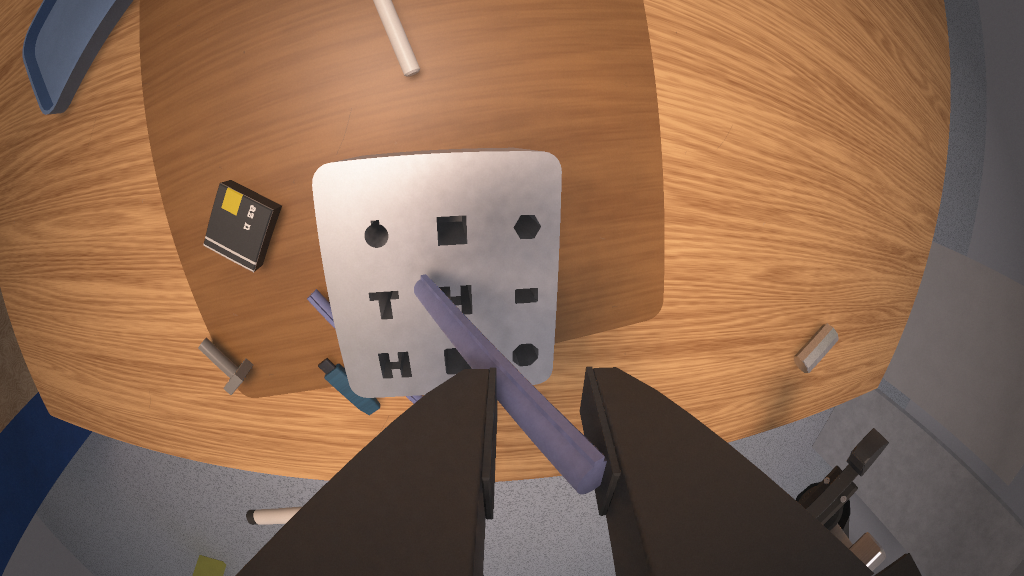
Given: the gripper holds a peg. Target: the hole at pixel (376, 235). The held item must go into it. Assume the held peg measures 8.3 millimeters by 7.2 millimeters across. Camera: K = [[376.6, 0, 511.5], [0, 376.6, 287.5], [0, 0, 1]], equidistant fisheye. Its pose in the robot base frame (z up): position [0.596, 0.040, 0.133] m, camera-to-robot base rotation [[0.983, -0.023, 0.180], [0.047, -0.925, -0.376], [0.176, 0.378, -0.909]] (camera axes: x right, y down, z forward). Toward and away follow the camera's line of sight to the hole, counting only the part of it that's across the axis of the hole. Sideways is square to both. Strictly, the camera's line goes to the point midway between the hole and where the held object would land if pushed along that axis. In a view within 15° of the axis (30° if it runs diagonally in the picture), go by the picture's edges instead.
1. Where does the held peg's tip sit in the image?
[424, 288]

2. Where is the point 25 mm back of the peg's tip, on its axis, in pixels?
[453, 322]

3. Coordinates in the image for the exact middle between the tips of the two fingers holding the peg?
[540, 390]

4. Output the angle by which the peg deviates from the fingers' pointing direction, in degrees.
30

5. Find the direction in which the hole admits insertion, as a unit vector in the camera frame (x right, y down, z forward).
[-0.18, -0.38, 0.91]

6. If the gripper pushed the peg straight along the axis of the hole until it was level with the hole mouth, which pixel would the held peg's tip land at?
[425, 278]

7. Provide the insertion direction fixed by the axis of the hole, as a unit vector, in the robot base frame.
[0.00, 0.00, -1.00]

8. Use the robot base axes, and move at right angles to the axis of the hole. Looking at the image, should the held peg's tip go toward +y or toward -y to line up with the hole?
+y

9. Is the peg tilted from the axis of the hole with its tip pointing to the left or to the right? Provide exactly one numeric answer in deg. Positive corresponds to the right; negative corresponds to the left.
-19

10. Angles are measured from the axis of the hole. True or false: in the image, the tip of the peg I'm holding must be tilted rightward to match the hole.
True

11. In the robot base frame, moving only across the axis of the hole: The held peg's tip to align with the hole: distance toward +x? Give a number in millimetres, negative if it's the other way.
-16.0

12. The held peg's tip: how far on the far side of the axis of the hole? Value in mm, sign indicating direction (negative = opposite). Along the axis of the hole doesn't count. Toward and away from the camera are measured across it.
8.6

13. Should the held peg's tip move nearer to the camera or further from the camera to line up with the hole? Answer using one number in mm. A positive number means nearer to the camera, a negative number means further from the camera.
8.6

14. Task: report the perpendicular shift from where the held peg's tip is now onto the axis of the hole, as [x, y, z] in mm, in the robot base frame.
[-16.0, 15.2, 0.0]

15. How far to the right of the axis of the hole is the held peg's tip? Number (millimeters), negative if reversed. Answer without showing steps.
20.3

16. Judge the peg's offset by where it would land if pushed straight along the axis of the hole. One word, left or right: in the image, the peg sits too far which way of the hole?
right

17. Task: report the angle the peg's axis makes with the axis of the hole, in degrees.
20
